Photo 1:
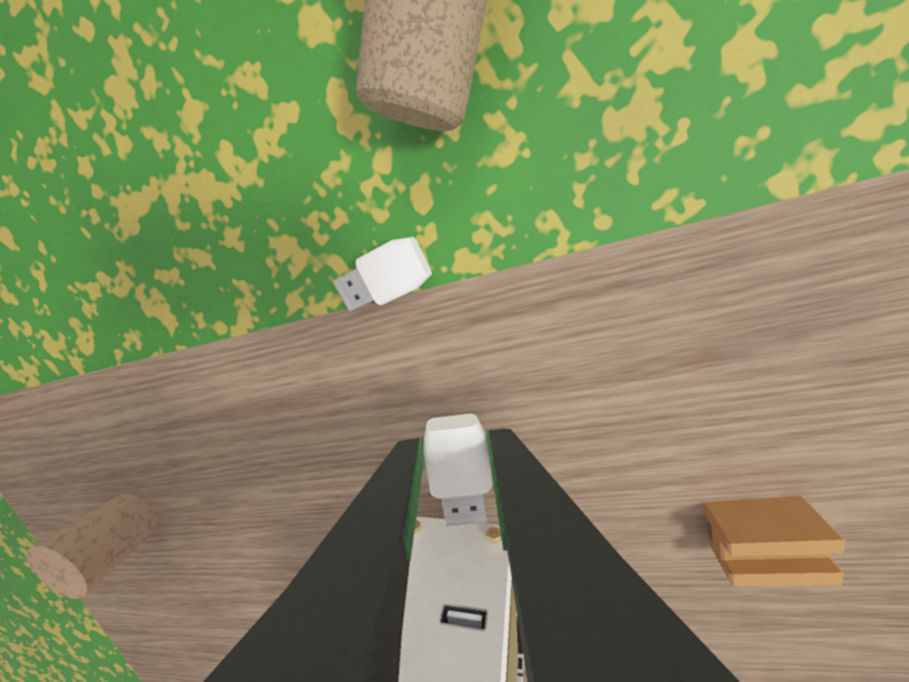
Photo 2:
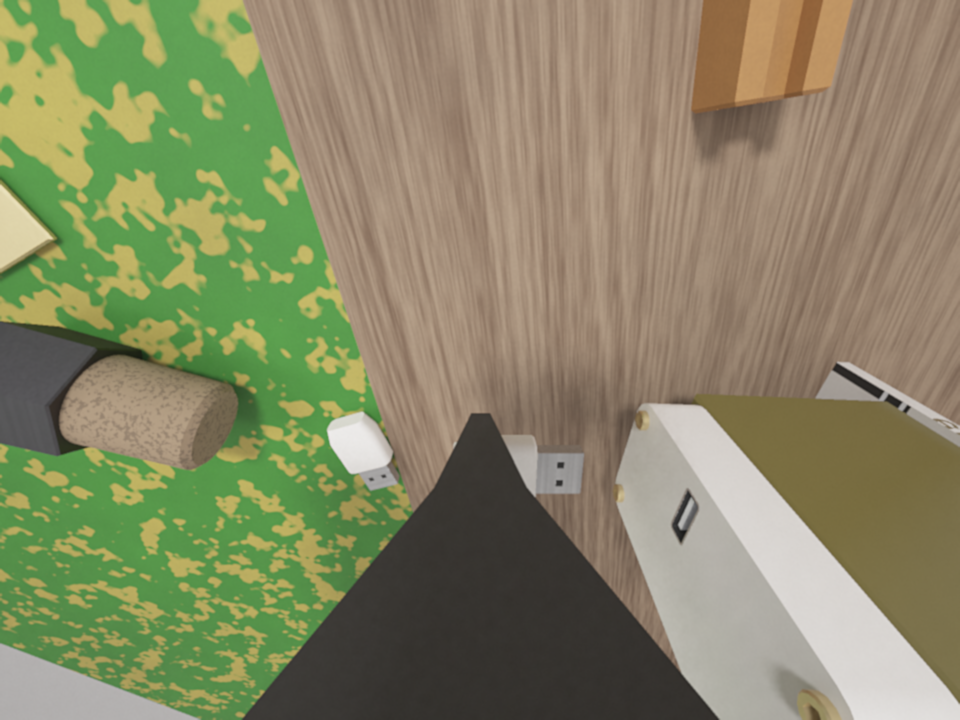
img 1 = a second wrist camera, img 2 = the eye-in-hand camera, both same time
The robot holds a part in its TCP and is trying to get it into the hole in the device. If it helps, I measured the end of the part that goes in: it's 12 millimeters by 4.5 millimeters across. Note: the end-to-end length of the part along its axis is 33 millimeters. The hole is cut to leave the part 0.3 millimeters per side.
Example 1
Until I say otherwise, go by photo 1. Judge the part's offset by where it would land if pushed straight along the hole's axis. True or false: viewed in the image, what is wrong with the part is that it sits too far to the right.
True
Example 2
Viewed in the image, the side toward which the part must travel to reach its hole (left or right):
Left
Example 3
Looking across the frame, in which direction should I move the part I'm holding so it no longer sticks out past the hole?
To the left.
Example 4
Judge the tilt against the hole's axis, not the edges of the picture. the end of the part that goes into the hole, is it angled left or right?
right
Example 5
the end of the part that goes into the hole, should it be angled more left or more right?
left
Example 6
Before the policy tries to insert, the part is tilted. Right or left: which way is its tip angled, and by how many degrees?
Right, 2.7 degrees
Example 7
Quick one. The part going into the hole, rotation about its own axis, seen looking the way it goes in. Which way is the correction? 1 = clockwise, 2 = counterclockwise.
1
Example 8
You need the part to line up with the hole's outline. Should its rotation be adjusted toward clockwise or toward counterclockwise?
It should be adjusted toward clockwise.
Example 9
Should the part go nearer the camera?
Yes
